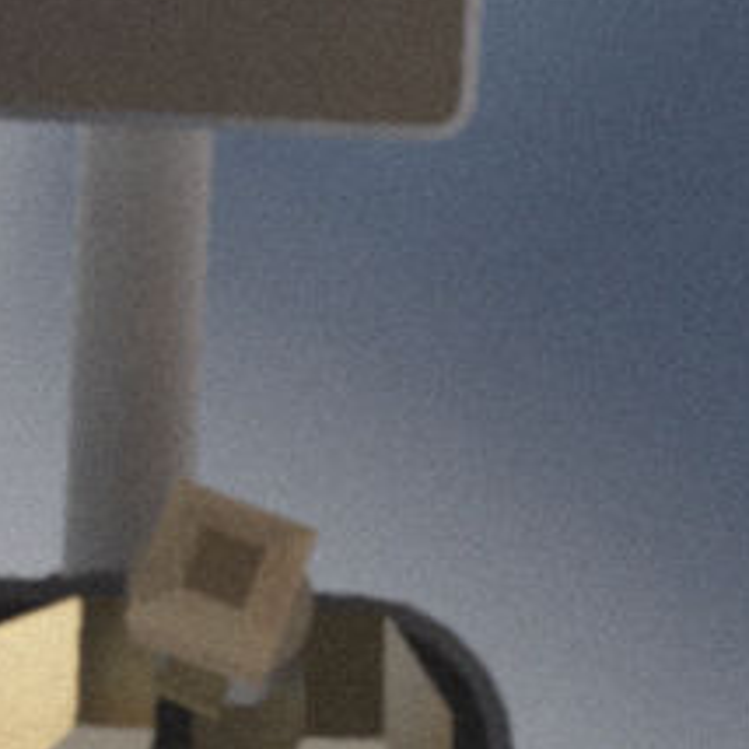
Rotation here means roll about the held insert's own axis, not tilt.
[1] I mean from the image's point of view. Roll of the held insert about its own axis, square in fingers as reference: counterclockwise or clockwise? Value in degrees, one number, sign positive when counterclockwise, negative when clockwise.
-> -19

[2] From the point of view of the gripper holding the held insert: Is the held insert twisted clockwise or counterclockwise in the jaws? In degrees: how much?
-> counterclockwise, 19°
